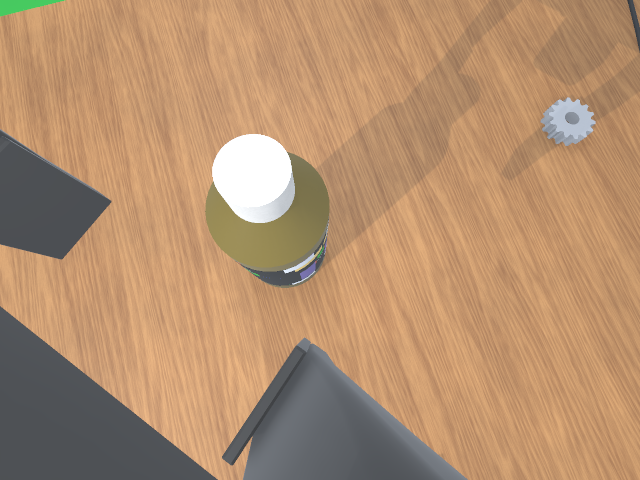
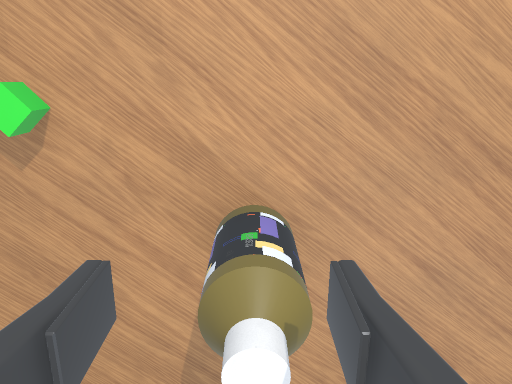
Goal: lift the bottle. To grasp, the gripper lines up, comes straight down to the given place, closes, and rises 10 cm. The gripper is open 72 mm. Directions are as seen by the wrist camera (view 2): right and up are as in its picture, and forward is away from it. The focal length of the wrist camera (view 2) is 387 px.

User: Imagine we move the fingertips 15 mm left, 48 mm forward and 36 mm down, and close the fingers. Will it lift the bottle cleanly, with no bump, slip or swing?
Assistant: No

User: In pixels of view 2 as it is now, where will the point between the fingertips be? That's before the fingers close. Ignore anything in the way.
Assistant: (198, 340)

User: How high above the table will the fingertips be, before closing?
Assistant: 109 mm

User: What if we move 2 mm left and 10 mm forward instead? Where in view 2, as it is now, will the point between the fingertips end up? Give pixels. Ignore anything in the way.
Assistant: (219, 282)

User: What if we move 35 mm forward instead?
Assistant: (228, 269)

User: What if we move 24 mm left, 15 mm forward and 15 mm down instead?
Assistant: (162, 320)

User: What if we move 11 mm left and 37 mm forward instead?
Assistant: (204, 268)
